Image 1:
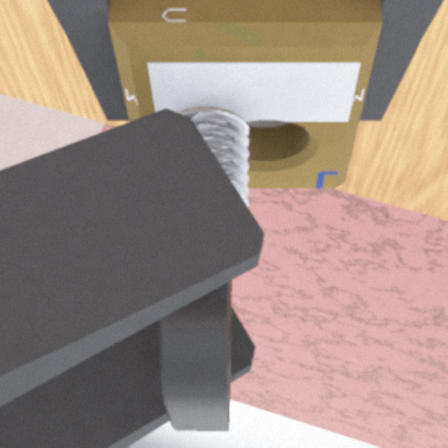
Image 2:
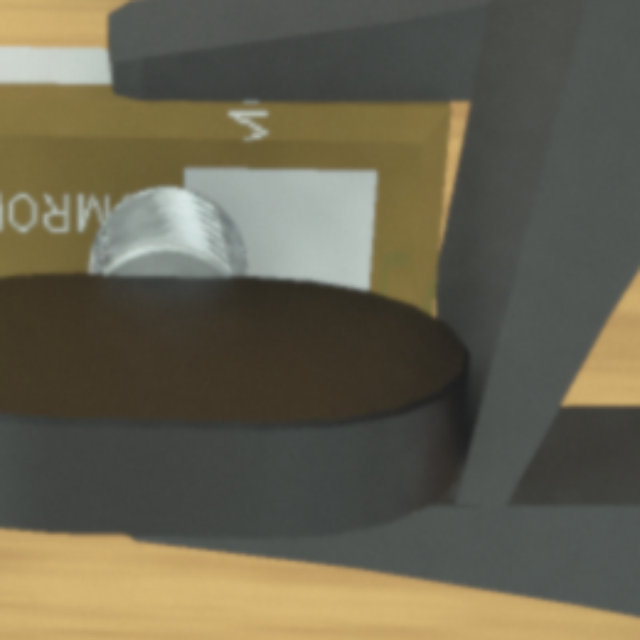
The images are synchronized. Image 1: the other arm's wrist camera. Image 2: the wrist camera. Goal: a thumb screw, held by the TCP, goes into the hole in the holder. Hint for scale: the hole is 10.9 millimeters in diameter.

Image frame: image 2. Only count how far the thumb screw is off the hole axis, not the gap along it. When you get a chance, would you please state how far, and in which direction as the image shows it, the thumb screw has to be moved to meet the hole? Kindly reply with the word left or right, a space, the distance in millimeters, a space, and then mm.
left 5 mm
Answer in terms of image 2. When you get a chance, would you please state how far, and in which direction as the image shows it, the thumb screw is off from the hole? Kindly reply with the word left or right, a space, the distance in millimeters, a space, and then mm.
right 5 mm
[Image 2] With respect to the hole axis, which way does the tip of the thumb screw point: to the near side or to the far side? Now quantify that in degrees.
1° to the far side
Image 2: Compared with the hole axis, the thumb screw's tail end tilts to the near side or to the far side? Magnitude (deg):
1° to the near side
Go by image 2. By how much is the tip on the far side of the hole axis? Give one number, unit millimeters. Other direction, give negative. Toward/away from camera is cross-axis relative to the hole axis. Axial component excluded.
-7
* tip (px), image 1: (207, 127)
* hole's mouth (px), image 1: (265, 147)
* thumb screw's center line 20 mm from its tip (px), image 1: (202, 288)
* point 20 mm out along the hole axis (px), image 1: (268, 302)
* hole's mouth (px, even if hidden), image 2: (86, 361)
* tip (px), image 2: (168, 260)
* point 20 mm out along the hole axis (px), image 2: (71, 492)
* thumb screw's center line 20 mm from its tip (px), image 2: (163, 375)
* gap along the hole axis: 0 mm
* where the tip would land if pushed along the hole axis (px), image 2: (168, 259)
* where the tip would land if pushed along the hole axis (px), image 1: (207, 125)
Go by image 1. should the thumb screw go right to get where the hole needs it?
yes
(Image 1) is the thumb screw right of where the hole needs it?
no
